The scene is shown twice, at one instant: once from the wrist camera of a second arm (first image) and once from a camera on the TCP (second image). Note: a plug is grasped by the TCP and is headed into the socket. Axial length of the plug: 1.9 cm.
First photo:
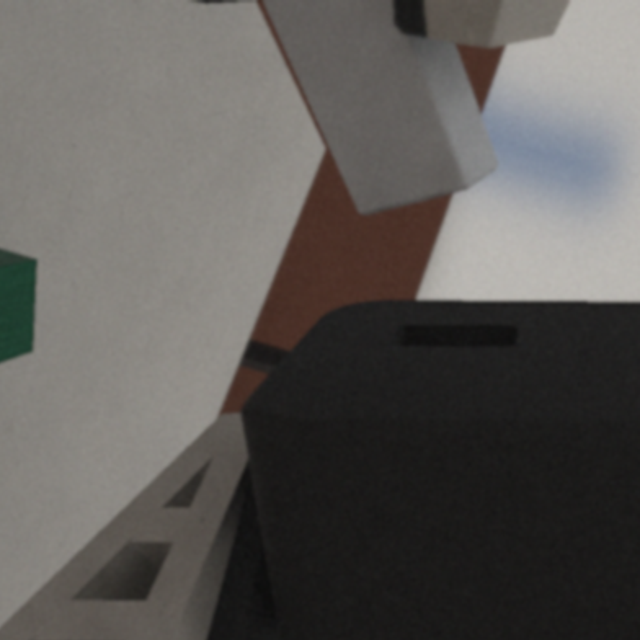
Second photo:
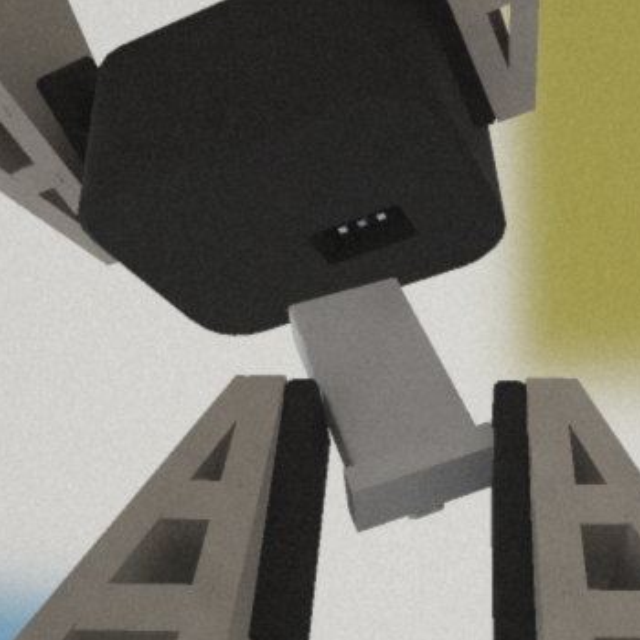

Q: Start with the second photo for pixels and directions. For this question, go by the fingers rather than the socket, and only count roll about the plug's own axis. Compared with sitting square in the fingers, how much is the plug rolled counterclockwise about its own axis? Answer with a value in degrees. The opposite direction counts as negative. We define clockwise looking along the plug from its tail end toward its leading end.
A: -1

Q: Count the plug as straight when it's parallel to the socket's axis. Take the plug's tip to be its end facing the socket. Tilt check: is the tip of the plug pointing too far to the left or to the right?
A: left

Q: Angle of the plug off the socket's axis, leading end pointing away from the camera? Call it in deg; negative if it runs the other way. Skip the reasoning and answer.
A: 11

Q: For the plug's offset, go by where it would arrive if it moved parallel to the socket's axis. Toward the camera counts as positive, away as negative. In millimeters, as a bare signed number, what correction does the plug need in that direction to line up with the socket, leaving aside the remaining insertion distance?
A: -5

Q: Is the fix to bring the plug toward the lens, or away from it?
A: Away from the lens, 5 mm.

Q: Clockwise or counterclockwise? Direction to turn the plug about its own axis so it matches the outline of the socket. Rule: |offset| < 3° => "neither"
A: Counterclockwise

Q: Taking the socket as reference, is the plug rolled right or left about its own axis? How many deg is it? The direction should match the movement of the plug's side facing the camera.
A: Right, 25°
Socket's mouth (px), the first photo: [455, 335]
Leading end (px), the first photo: [429, 192]
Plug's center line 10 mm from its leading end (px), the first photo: [363, 31]
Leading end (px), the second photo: [344, 308]
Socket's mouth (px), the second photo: [362, 235]
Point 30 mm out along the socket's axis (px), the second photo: [385, 546]
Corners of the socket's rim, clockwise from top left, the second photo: [304, 236], [398, 203], [420, 234], [330, 265]
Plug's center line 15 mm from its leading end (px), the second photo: [410, 449]
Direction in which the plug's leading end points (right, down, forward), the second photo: [-0.38, -0.68, 0.62]
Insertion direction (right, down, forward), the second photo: [-0.11, -0.84, 0.53]
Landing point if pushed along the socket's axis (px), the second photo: [338, 199]
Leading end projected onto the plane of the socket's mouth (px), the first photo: [440, 362]

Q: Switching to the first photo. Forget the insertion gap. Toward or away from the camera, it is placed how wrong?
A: Too much toward the camera

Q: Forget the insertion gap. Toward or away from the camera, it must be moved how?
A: Away from the camera
